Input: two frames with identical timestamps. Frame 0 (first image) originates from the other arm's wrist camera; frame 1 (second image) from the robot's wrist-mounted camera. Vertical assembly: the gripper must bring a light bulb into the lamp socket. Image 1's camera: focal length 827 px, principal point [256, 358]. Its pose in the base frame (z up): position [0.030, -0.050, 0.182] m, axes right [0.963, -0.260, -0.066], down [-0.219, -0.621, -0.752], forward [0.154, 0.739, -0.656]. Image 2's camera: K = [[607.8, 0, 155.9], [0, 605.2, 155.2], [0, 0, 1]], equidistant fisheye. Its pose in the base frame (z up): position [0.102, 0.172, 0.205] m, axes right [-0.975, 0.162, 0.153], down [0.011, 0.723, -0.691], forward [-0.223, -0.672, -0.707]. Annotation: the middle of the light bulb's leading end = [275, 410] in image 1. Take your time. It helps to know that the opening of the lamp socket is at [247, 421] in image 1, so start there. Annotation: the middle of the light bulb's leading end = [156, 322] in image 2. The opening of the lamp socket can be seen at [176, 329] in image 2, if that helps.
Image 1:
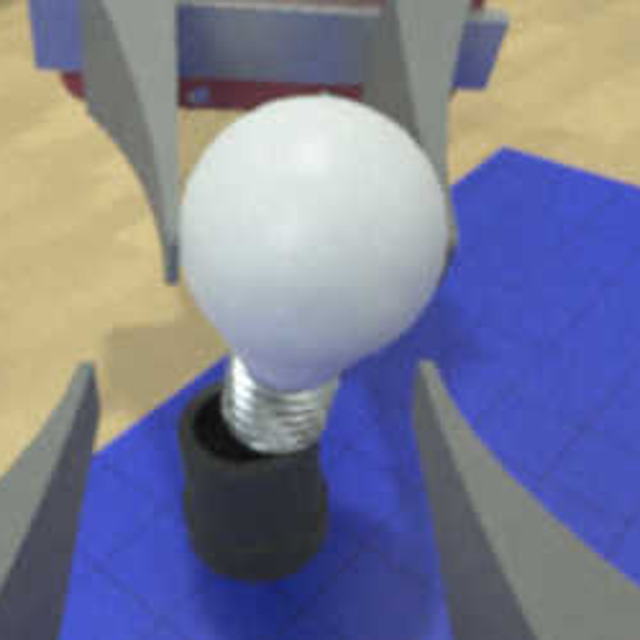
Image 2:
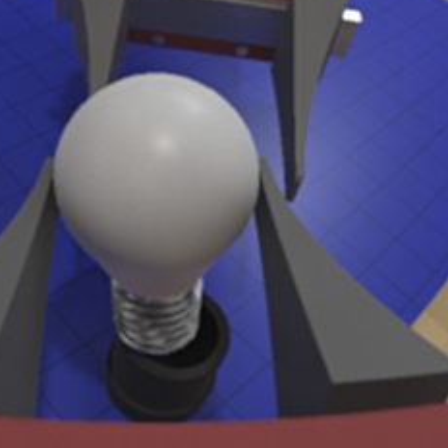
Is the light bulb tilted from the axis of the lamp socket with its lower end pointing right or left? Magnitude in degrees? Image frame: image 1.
left, 9°
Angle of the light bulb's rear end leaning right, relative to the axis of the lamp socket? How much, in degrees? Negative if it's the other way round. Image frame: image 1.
9
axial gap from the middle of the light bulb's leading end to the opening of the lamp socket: 2.9 mm
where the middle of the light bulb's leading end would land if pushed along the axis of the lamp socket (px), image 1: [275, 419]
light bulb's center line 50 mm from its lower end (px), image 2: [156, 196]
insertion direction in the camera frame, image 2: [-0.15, 0.69, 0.71]
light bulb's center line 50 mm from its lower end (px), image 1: [306, 260]
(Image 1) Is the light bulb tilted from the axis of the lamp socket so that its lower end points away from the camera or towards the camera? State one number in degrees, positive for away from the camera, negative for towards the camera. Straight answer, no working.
10
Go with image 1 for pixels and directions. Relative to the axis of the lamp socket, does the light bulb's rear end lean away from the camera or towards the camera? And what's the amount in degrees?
towards, 10°
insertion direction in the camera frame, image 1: [0.07, 0.75, 0.66]
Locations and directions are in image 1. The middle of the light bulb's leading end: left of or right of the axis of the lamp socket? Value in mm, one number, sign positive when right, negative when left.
6.8
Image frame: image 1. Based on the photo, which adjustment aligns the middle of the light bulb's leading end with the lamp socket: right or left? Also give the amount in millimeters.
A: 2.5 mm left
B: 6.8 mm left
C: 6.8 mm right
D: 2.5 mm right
B
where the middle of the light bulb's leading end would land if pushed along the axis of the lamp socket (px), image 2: [154, 326]
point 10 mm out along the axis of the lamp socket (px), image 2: [182, 314]
